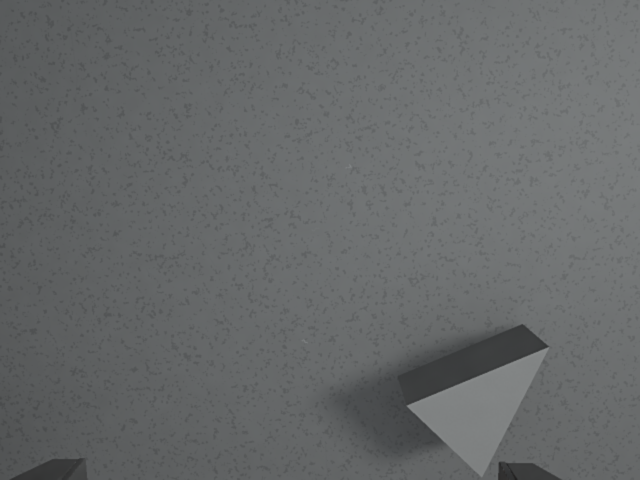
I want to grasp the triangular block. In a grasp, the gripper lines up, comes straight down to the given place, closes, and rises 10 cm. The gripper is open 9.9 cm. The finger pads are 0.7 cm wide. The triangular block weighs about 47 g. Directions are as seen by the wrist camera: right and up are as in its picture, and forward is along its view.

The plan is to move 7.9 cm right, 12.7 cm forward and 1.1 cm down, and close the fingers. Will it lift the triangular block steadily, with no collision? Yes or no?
Yes
